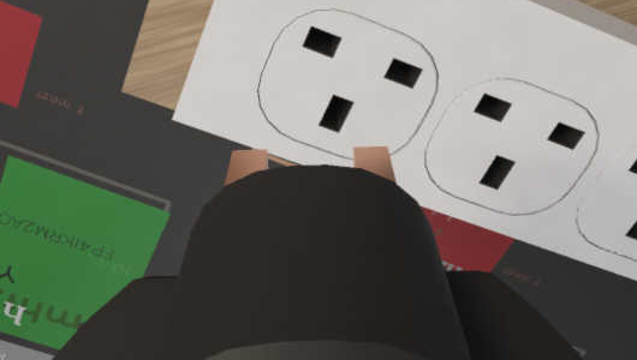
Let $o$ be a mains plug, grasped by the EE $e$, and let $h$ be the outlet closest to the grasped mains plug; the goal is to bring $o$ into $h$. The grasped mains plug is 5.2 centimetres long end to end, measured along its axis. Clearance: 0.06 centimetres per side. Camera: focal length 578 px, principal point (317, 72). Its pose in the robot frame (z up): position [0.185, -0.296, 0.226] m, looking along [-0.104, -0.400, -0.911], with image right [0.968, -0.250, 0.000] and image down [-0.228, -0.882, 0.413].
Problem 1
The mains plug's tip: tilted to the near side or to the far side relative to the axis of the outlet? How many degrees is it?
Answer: 0.7 degrees to the far side

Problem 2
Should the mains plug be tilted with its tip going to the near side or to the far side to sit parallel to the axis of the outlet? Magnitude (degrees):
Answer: 0.7 degrees to the near side

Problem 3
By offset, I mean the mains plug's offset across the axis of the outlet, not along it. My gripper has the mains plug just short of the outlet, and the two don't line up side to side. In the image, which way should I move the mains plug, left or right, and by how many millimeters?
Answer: Right, 8.9 mm

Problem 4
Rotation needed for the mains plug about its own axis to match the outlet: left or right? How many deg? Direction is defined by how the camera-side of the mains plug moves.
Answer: 23.8 degrees right

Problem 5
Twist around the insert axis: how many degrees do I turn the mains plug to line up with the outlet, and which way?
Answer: 23.8°, clockwise

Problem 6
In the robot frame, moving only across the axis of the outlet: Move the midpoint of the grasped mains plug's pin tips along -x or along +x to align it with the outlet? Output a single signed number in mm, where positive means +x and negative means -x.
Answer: +9.3

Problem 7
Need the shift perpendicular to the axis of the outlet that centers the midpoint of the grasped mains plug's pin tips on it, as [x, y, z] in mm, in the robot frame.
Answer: [9.3, 0.8, 0.0]

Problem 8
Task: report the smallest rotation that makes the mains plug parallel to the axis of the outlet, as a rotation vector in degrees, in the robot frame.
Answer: [1, -1, 0]

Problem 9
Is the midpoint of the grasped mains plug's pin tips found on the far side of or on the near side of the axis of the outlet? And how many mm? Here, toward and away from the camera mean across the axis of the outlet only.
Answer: 2.7 mm to the far side

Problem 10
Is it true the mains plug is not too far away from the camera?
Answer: No

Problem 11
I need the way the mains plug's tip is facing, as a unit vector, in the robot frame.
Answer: [-0.02, -0.01, -1.00]

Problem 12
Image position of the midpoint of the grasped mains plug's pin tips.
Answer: (311, 198)

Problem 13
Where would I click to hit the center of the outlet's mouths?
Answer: (347, 89)

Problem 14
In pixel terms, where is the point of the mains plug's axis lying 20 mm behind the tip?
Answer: (312, 273)

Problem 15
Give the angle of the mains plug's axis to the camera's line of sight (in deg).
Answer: 36.0

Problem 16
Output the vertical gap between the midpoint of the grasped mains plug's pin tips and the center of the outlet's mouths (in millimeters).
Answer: 40.9

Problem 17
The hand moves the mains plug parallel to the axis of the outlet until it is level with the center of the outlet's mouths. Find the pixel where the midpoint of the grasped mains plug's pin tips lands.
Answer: (313, 100)

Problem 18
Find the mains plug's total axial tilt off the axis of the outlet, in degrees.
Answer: 1.1
